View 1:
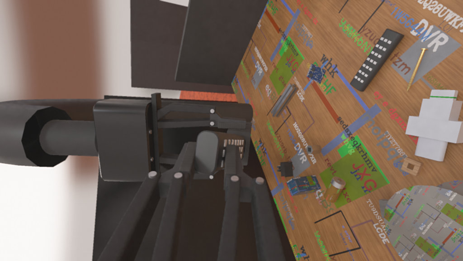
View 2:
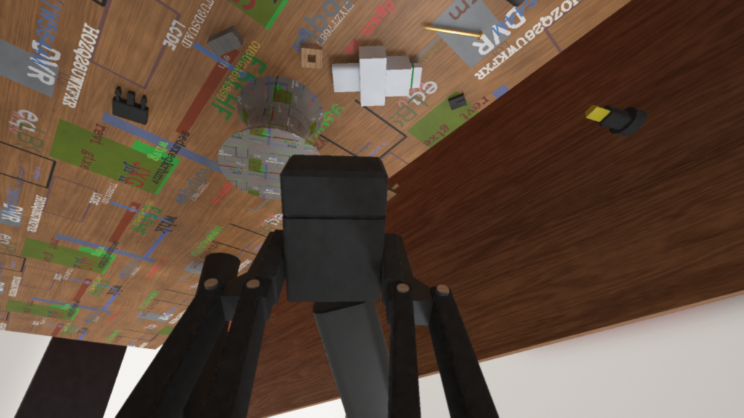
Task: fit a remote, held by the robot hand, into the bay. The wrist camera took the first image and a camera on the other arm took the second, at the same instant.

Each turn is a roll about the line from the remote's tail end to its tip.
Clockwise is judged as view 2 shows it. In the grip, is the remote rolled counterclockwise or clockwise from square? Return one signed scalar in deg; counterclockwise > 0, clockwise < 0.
+4
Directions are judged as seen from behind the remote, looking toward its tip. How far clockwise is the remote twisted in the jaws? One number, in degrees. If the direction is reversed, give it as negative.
+4
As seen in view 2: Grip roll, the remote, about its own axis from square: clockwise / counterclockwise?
counterclockwise
